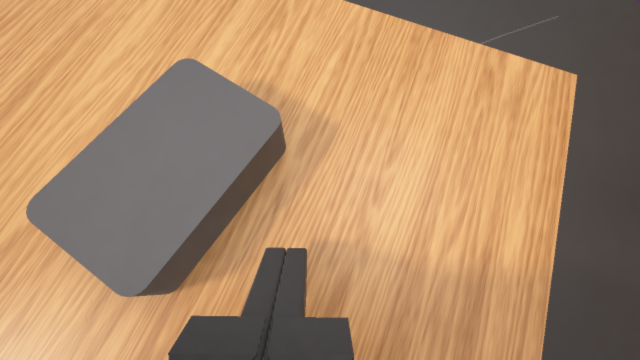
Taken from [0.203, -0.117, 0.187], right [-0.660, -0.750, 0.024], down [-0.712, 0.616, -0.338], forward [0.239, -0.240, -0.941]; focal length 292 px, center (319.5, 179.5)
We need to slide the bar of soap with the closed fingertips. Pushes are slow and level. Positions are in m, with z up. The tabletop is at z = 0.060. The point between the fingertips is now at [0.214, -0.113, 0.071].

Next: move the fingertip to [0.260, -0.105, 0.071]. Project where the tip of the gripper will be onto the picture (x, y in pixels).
[200, 196]

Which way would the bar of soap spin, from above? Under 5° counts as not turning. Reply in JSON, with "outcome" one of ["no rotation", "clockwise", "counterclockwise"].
{"outcome": "no rotation"}

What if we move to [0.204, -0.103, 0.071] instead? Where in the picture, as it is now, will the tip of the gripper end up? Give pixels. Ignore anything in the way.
[281, 309]

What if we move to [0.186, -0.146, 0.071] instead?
[400, 268]
